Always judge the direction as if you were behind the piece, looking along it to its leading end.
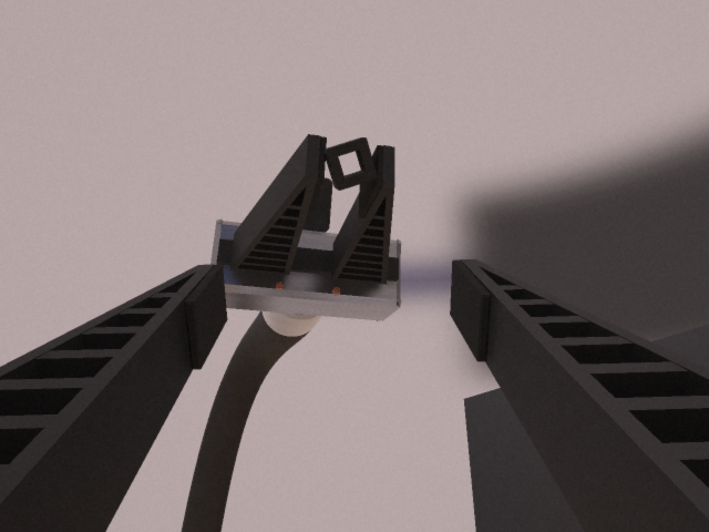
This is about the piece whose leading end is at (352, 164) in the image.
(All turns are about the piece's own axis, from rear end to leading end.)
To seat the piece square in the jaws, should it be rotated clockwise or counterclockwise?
counterclockwise

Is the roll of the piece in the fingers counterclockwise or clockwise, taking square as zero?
clockwise
